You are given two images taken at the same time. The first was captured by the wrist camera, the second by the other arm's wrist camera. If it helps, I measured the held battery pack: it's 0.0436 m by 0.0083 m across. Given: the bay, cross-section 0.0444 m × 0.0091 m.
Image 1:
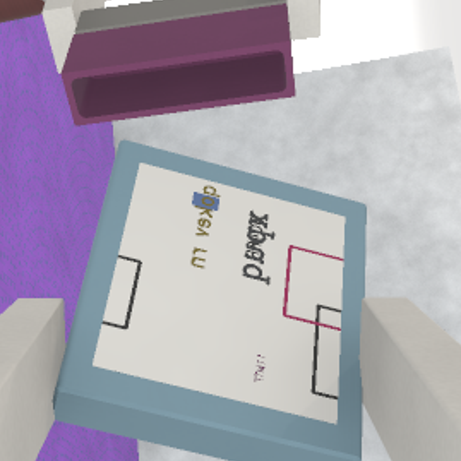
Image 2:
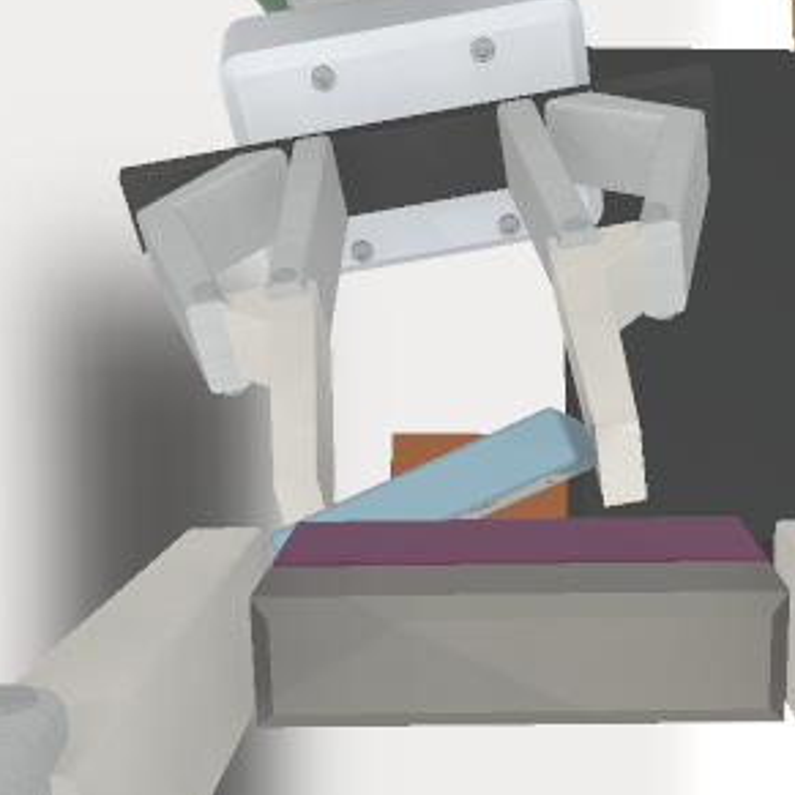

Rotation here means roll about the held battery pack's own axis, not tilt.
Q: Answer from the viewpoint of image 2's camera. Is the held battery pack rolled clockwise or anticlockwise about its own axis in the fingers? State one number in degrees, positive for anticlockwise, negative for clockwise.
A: 14.1
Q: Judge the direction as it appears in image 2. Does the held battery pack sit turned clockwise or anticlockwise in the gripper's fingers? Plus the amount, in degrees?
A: Anticlockwise, 14.1°
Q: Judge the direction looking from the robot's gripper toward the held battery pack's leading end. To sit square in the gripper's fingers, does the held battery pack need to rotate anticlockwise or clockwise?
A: Anticlockwise
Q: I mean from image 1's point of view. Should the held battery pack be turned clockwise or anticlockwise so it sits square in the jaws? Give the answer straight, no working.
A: Anticlockwise
